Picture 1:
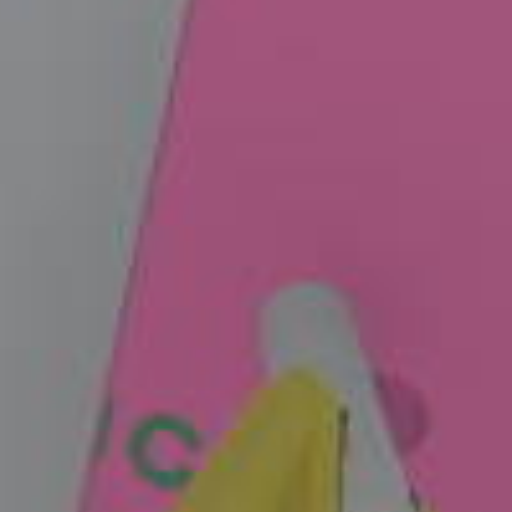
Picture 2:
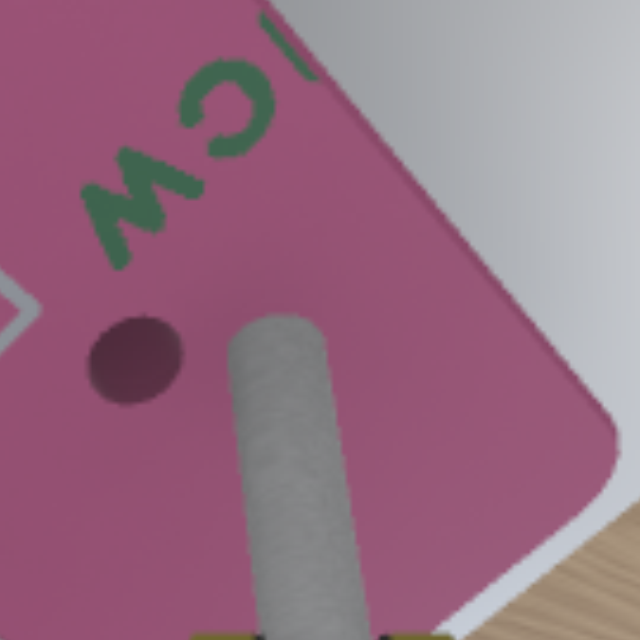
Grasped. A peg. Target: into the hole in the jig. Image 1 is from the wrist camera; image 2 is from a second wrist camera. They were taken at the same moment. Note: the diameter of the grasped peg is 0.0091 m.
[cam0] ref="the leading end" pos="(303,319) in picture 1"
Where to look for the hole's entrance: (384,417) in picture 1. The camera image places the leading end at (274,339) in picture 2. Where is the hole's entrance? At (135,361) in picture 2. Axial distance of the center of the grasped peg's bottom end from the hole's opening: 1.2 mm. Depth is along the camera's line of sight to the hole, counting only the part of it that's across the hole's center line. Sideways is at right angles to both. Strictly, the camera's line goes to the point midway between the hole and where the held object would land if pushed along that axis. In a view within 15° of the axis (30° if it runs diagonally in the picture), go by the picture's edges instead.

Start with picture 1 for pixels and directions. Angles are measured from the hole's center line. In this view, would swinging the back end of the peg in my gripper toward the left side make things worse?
No
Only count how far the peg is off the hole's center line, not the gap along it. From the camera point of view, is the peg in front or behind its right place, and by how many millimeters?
In front, 6 mm
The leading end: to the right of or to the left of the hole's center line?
Left
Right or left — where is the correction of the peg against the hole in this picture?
Right
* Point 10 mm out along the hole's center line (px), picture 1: (363,459)
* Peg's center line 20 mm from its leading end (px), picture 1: (326,404)
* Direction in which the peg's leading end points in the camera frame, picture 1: [-0.13, -0.52, 0.84]
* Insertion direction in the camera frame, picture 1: [0.21, -0.50, 0.84]
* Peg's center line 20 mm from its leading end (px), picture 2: (297,510)
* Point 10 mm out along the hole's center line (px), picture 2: (165,419)
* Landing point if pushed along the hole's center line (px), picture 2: (269,332)
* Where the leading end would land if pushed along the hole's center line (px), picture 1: (306,314)
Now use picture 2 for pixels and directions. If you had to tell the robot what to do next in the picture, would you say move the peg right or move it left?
I'd say move it left.
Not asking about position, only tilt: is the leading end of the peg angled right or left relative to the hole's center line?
Right
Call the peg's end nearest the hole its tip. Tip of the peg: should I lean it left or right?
Left.
